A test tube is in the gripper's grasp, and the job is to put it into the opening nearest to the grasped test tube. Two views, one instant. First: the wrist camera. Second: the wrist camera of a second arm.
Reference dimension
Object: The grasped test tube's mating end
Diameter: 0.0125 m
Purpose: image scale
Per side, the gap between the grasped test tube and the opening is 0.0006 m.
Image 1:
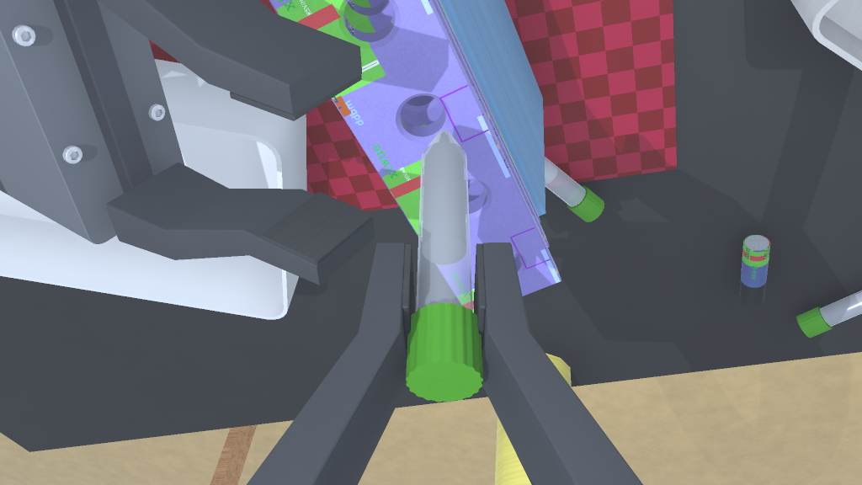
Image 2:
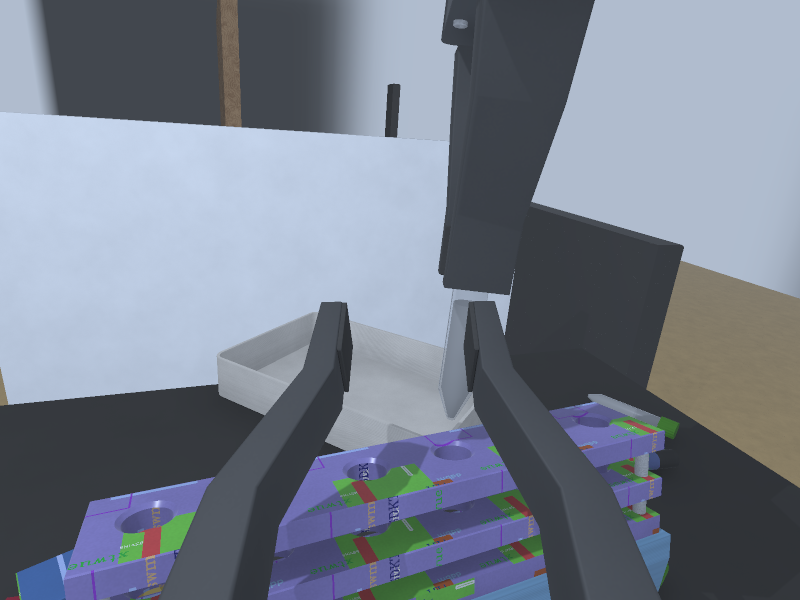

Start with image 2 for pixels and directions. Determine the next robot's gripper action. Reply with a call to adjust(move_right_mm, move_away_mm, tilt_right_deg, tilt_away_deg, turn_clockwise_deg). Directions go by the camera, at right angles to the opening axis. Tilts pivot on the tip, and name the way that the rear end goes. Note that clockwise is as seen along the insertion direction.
adjust(0.8, -5.0, -8, 5, 0)
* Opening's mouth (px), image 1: x=423, y=118
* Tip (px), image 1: x=444, y=134
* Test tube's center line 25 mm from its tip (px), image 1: x=444, y=194
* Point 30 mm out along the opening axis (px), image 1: x=432, y=174
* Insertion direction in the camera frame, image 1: [-0.09, -0.63, 0.77]
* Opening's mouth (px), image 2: x=452, y=450
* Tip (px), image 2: x=450, y=418
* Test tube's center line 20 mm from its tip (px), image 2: x=458, y=368
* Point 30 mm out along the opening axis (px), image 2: x=452, y=370
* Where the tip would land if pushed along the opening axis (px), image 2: x=450, y=444
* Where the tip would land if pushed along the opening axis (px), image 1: x=440, y=116
